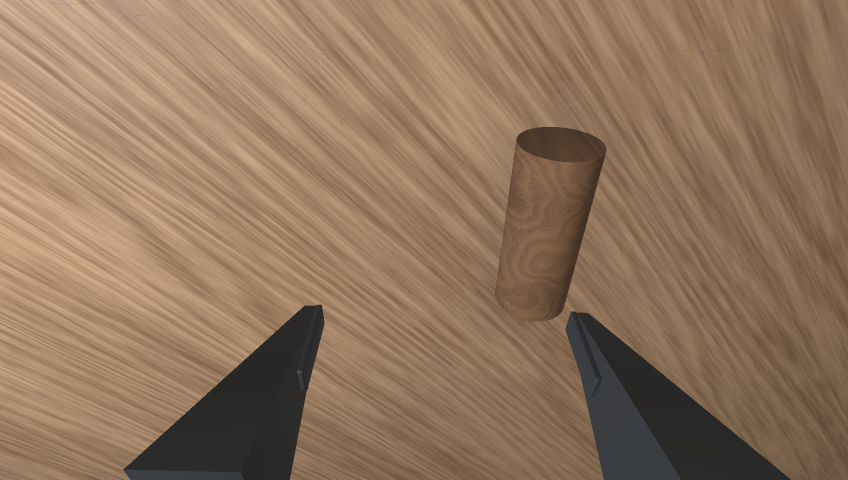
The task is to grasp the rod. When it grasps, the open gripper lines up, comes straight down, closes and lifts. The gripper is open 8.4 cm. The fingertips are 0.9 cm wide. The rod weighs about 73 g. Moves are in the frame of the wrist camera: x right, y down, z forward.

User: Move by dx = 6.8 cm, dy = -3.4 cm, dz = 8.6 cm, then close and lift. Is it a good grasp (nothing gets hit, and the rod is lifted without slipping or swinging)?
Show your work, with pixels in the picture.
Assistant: Open fingertips: (486, 224) and (641, 228)
Their height above the table: 1.3 cm
Way in: clear.
The fingers overlap it by 2.7 cm from their tips.
Width at the pads: 3.9 cm
Once gripped, the pads press on it head-on.
Weight: about 73 g
Center of mass: (543, 229), 0.2 cm horizontally from the middle of where it's gripped
The pads can hold that.
Answer: Yes.

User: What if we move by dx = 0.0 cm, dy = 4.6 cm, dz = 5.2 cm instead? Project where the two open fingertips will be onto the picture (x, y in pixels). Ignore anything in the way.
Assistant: (349, 395) and (530, 399)

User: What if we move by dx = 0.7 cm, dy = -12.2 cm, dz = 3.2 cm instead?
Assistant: (356, 6) and (558, 13)
